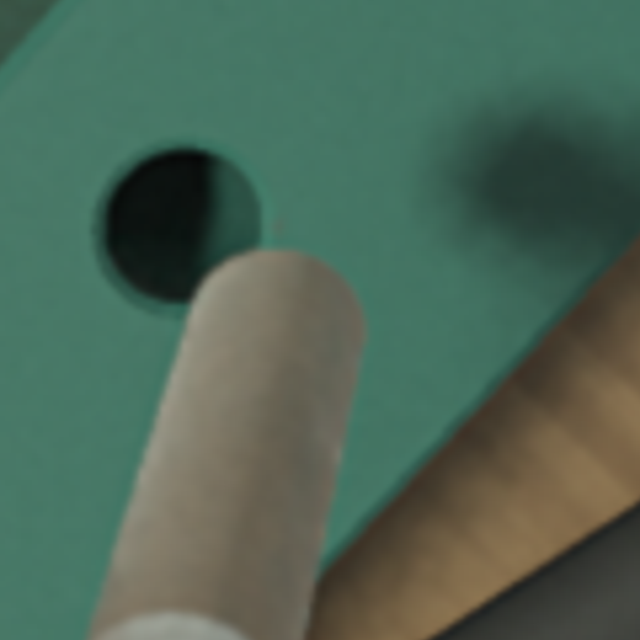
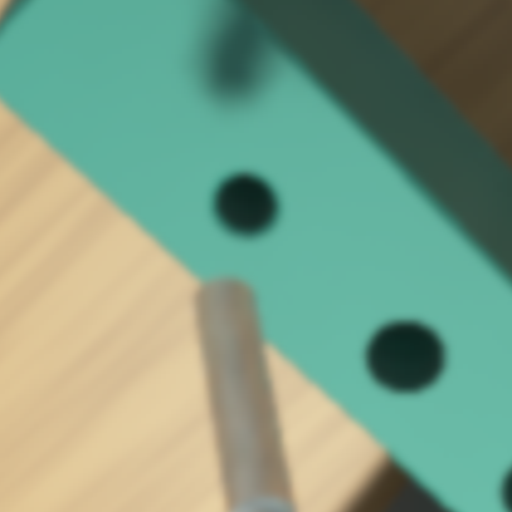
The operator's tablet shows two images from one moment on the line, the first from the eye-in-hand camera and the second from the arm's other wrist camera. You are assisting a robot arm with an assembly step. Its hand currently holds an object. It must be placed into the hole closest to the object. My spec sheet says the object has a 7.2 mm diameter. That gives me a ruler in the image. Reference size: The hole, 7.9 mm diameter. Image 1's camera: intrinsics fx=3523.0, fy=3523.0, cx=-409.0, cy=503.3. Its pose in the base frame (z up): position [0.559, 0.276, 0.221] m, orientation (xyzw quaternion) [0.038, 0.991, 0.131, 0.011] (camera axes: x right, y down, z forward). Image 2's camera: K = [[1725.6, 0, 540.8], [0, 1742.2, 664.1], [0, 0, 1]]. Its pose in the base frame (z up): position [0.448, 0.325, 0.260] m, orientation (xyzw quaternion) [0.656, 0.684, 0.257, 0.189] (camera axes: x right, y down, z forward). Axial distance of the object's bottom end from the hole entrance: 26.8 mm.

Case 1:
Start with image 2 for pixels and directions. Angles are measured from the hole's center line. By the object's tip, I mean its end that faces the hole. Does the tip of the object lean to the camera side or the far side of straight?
It leans to the camera side, by 14°.
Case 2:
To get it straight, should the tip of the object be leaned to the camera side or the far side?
Lean it 14° to the far side.
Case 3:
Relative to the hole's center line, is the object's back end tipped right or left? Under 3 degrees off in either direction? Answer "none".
Right
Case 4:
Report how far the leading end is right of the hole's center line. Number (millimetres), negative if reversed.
-1.0
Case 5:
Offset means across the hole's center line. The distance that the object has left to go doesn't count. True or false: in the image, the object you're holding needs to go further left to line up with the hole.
False
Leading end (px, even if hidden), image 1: (279, 322)
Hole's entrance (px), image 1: (184, 228)
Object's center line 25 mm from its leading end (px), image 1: (209, 588)
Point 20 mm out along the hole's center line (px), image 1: (252, 311)
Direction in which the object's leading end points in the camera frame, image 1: [0.27, -0.43, 0.86]
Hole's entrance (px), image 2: (245, 205)
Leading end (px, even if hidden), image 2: (223, 297)
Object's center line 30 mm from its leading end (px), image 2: (257, 491)
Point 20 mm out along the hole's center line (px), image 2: (235, 272)
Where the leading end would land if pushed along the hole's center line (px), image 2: (237, 205)
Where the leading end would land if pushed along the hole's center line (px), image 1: (183, 209)
